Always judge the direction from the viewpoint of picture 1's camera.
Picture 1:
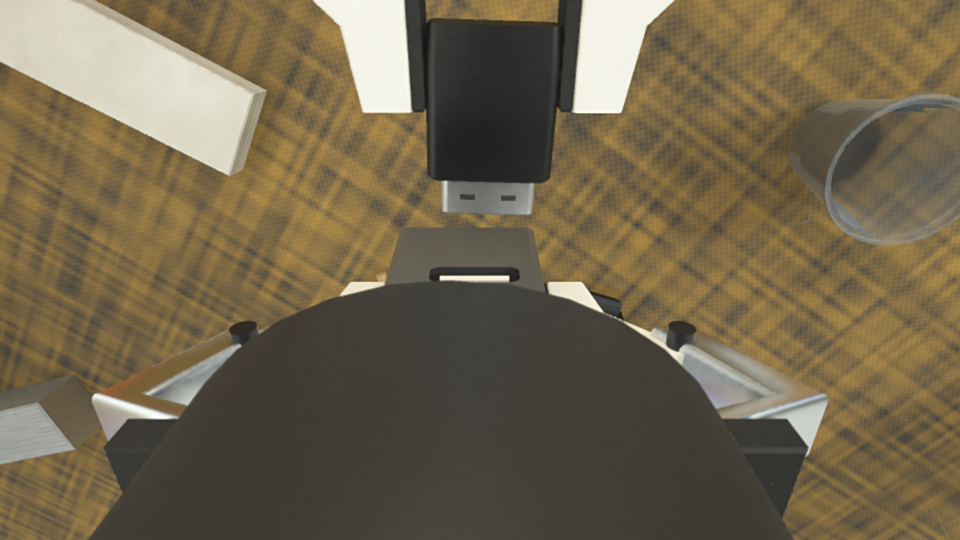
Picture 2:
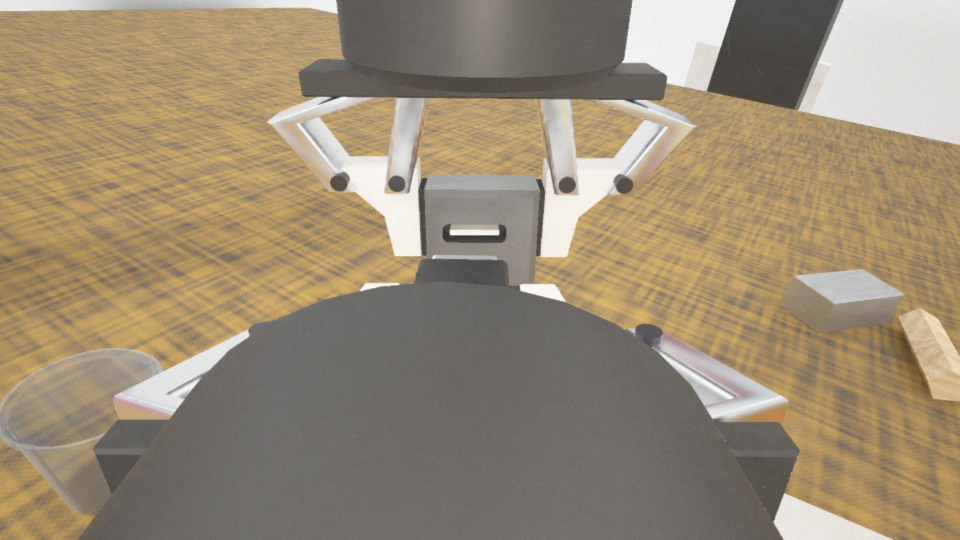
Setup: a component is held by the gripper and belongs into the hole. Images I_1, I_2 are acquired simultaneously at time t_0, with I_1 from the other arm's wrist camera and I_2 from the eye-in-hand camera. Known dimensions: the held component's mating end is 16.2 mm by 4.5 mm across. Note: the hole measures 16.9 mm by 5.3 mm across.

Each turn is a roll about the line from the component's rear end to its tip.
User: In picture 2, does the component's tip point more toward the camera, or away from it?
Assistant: away
